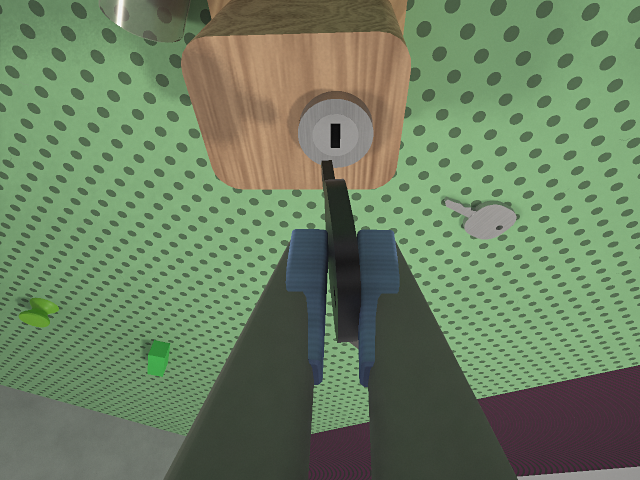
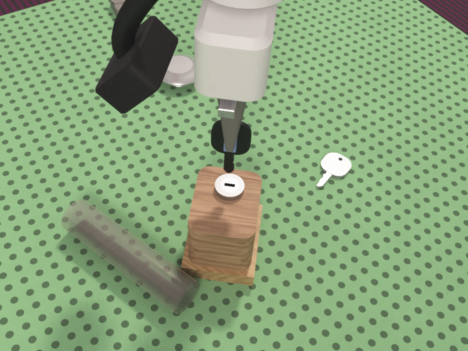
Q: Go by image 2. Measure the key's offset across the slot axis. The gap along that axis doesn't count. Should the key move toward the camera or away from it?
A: away

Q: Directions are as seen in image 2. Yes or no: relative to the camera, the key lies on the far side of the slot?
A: No

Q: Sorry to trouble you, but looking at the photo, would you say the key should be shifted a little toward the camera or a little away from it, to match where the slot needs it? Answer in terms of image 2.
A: away

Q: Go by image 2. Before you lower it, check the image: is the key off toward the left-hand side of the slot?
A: Yes

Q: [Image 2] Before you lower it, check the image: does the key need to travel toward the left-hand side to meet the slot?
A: No

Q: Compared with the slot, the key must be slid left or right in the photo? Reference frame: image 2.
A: Right

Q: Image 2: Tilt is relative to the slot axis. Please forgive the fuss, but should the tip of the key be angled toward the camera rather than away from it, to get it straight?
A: No

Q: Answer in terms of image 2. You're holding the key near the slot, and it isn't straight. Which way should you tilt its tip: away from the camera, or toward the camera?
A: away

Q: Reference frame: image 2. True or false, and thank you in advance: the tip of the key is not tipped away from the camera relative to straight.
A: True
